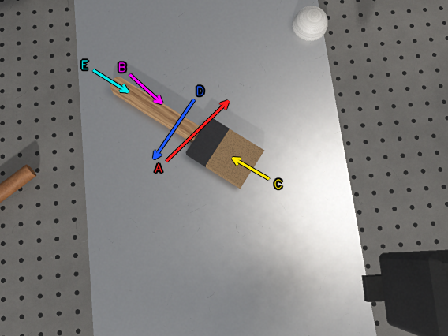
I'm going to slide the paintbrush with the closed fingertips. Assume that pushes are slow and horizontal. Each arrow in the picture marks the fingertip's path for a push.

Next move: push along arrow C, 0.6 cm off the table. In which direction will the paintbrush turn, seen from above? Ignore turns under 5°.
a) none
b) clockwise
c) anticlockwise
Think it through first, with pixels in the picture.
The push goes from (268, 178) to (233, 158).
In the picture, it goes mostly left.
The center of mass is at (196, 134).
The push's line passes through the center of mass.
Pushing left, through the center of mass, slides it with almost no turn.
Answer: a
